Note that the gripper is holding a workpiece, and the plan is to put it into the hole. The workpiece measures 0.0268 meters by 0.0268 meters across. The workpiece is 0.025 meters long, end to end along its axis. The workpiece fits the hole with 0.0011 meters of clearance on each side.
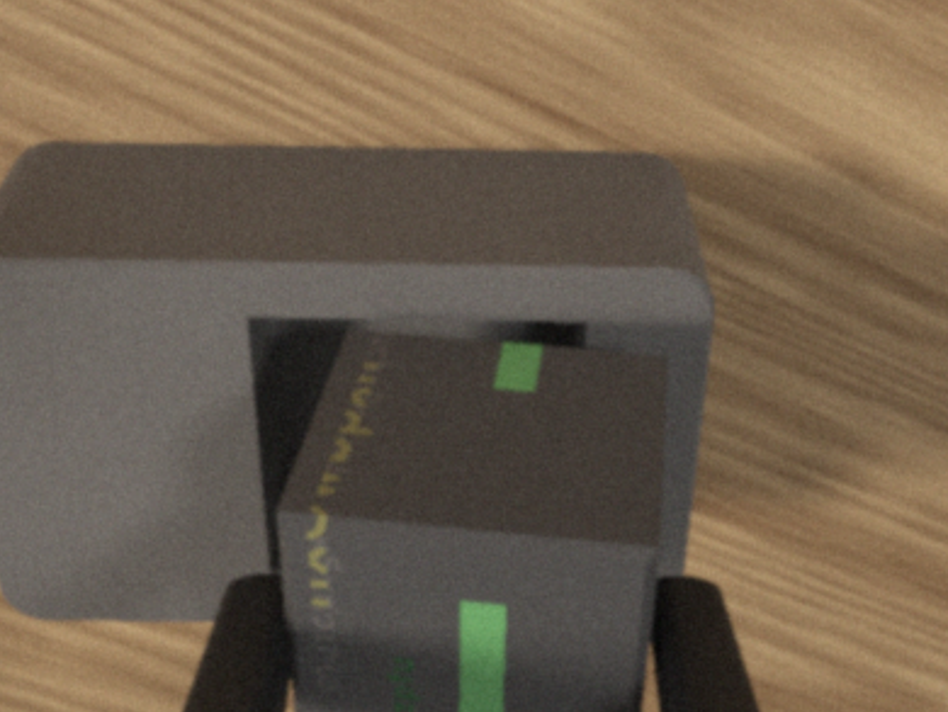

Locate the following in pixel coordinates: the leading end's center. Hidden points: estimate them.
(504, 461)
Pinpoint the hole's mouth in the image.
(419, 453)
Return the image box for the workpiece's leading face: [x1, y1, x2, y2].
[360, 332, 657, 579]
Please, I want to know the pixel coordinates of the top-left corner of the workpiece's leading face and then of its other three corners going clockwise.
(360, 332), (657, 358), (636, 579), (369, 553)
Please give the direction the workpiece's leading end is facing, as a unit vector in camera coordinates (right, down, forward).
[0.10, -0.52, 0.84]
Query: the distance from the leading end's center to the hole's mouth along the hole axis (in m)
0.003
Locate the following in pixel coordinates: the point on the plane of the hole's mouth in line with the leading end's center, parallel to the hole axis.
(504, 440)
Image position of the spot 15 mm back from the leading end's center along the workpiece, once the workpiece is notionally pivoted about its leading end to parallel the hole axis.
(506, 579)
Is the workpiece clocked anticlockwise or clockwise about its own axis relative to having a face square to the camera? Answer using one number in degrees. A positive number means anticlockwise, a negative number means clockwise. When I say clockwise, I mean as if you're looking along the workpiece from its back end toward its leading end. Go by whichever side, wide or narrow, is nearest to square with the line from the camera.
7
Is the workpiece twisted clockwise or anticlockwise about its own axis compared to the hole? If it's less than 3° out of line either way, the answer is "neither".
neither
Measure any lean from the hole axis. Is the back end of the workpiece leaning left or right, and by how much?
Left, 8°
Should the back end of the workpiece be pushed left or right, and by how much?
Right, 8°
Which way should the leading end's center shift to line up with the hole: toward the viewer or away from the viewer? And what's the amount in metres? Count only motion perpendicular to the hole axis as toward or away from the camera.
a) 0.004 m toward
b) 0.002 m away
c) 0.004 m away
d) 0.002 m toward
b
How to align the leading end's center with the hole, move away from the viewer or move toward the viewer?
Away
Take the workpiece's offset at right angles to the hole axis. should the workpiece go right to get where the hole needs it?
no
